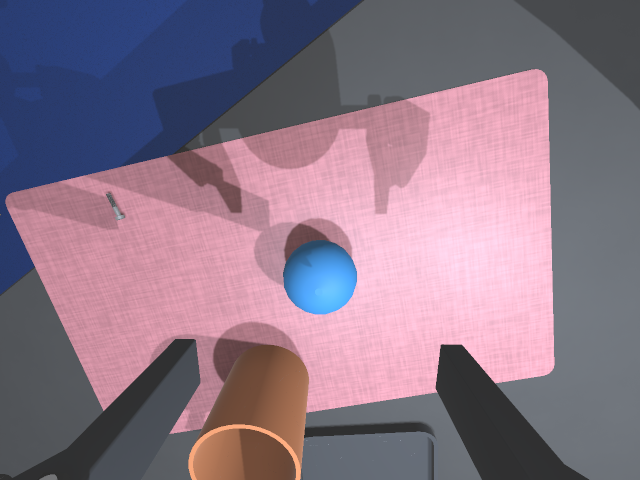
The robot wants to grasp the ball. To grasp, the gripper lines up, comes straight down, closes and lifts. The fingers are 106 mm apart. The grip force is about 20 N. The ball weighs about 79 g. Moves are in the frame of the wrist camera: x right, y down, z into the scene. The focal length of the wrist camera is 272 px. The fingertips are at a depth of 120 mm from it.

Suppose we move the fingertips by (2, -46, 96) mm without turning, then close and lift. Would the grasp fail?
Yes.

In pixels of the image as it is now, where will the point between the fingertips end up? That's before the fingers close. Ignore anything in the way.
(320, 251)

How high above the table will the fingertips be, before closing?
44 mm
